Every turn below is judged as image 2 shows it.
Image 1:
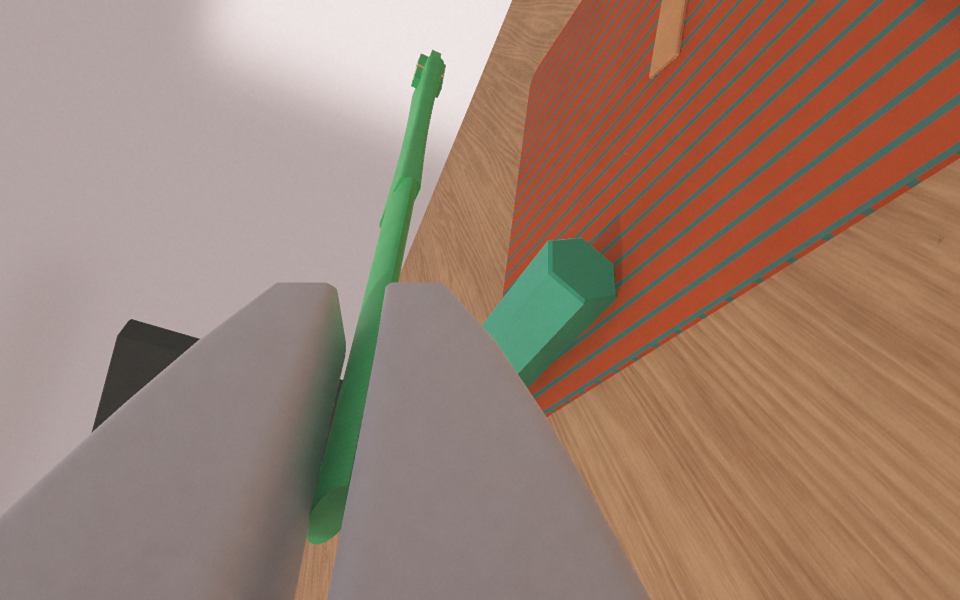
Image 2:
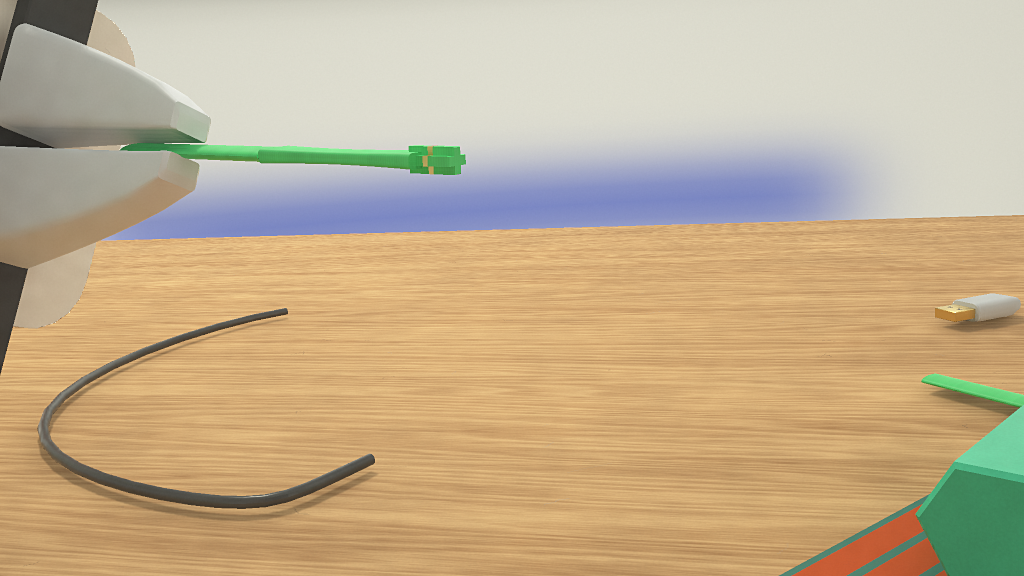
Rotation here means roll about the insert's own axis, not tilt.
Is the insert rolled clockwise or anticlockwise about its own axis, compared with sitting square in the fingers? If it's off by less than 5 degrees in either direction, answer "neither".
anticlockwise
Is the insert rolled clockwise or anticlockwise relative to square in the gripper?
anticlockwise
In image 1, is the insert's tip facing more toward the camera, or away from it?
away
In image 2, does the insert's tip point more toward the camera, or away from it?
toward
